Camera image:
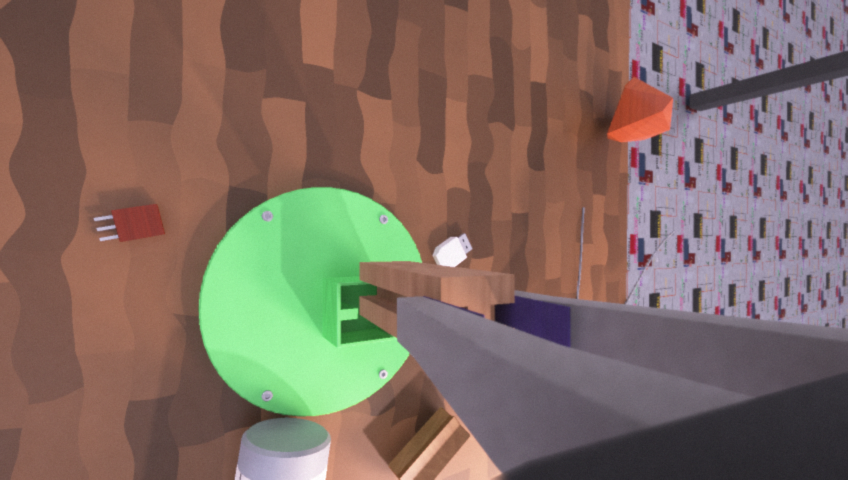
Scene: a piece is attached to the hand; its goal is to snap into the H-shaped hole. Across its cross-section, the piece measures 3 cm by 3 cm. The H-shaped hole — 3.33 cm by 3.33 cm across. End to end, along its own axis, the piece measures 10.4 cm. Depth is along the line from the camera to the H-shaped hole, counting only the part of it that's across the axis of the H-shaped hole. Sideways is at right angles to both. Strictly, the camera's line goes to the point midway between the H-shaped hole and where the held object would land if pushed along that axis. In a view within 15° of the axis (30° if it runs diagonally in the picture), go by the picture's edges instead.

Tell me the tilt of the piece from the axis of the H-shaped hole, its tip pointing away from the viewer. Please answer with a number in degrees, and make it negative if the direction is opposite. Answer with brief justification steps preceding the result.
Tip at [384, 286]
30 mm back along its center line: [402, 293]
If it were straight, that would be at [408, 293]
The difference has a component of 5.4 px toward the viewer
At about 1.68 px/mm, that's 5.4 / 1.68 = 3.2 mm
Its tail end leans asin(3.2 / 30) = 6° that way, so its tip points away from the viewer
Final answer: +6
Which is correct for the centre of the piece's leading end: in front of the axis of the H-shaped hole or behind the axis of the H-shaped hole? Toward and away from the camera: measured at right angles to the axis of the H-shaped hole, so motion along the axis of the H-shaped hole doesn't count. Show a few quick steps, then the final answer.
Tip at [384, 286], H-shaped hole at [367, 312]
Gap along the axis ≈ 3.9 mm
Pushed straight in, it lands at [381, 286]
Its miss has a component of 4.1 px away from the viewer
Scale that way ≈ 1.54 px/mm
Offset = 4.1 / 1.54 = 2.7 mm
Final answer: Behind
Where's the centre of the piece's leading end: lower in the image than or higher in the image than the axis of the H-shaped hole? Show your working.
Tip at [384, 286], H-shaped hole at [367, 312]
Gap along the axis ≈ 3.9 mm
Pushed straight in, it lands at [381, 286]
Its miss has a component of 29.4 px toward the top of the picture
Scale that way ≈ 1.72 px/mm
Offset = 29.4 / 1.72 = 17.1 mm
Final answer: Higher
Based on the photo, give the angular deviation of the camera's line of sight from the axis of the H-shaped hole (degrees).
25°
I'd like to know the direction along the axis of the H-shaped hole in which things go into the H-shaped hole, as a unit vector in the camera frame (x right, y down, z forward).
[-0.51, -0.01, 0.86]
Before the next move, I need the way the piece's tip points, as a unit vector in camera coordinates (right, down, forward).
[-0.41, 0.00, 0.91]
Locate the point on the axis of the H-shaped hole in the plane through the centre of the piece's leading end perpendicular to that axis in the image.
[370, 313]
